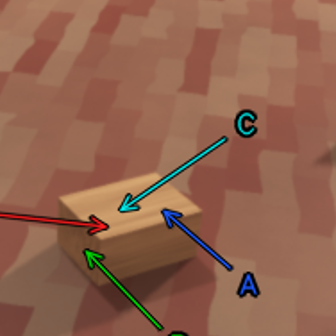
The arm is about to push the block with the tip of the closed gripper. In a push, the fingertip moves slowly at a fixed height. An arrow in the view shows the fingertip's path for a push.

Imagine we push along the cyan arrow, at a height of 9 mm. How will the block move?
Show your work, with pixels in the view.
The push goes from (224, 139) to (121, 209).
In the view, it goes mostly left.
The center of mass is at (127, 226). Projected to the push's height, it's at (128, 221).
The push's line passes above the center of mass.
Pushing left, above the center of mass, turns it counterclockwise.
Answer: It slides, and turns counterclockwise by about 25° (seen from above).
